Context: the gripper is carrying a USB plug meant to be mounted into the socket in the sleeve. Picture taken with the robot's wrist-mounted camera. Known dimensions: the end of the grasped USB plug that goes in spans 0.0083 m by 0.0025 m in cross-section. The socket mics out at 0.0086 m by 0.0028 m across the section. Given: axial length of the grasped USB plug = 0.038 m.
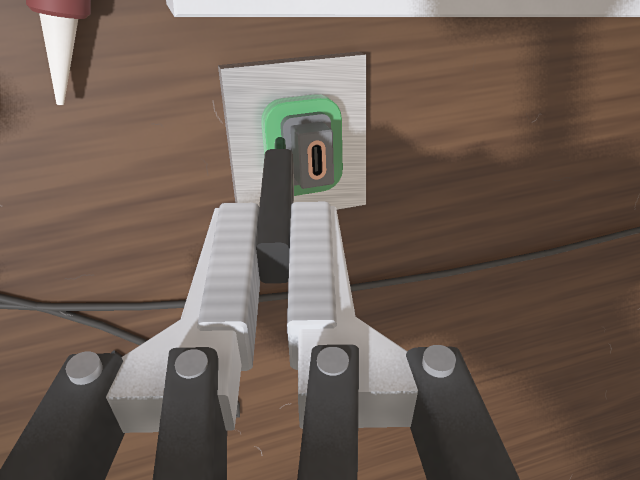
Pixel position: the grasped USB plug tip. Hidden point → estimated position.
(280, 151)

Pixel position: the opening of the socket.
(317, 160)

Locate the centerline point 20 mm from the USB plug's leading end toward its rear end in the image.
(277, 203)

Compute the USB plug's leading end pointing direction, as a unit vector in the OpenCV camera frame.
[-0.02, -0.67, 0.74]

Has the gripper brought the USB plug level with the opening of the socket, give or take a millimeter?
No

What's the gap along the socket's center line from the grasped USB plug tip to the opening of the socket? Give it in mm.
8.0 mm

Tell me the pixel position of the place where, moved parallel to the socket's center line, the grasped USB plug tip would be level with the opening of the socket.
(273, 141)

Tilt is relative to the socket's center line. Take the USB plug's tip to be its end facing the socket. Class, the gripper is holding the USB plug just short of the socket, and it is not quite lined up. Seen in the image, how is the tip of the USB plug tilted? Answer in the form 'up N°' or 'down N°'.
up 14°

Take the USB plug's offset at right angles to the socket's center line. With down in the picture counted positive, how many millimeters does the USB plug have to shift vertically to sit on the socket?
6.1 mm

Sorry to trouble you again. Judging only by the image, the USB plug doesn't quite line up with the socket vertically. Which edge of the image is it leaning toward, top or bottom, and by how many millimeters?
Top, 6.1 mm

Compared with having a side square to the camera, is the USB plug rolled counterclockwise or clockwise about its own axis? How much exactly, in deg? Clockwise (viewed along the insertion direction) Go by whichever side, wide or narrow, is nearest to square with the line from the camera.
6° counterclockwise

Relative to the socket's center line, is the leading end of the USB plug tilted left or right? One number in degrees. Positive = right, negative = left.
15

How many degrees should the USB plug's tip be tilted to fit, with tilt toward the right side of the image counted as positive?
-15°
